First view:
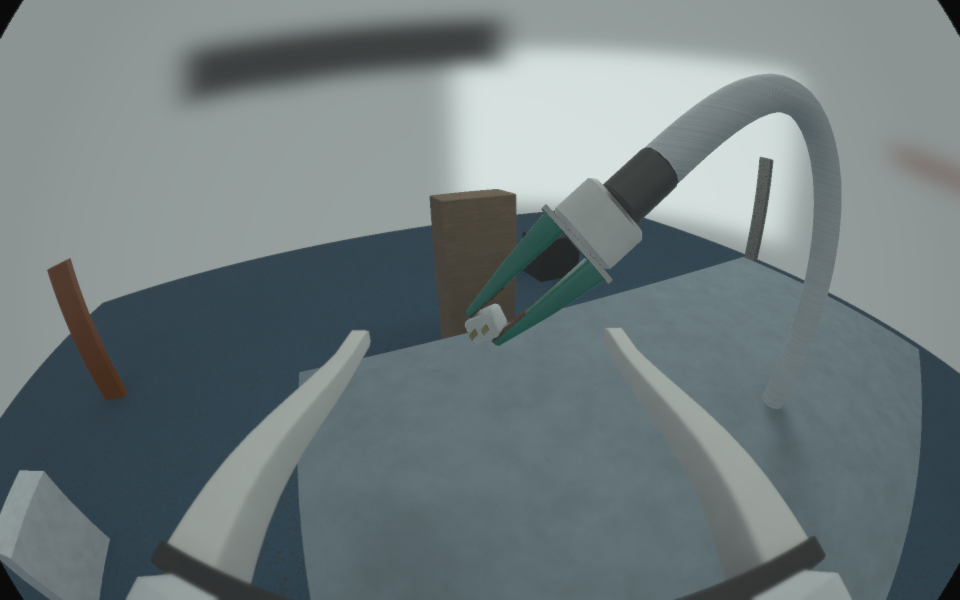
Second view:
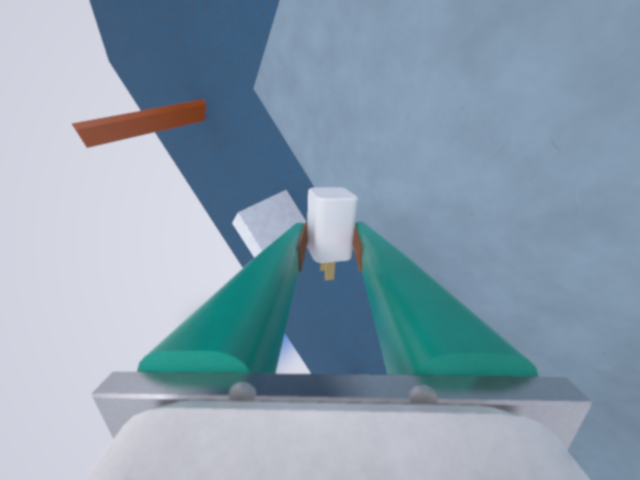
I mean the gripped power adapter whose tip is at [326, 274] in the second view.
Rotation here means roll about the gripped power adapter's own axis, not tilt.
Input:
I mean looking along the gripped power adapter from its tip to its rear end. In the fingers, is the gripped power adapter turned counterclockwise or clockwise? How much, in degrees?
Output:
Clockwise, 17°
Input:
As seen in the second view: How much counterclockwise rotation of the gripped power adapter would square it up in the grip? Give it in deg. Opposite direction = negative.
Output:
-17
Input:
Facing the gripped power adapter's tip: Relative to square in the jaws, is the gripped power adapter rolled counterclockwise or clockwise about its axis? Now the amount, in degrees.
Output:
Clockwise, 17°
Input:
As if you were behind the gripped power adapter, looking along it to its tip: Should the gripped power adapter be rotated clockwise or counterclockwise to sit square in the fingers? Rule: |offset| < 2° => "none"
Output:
Clockwise
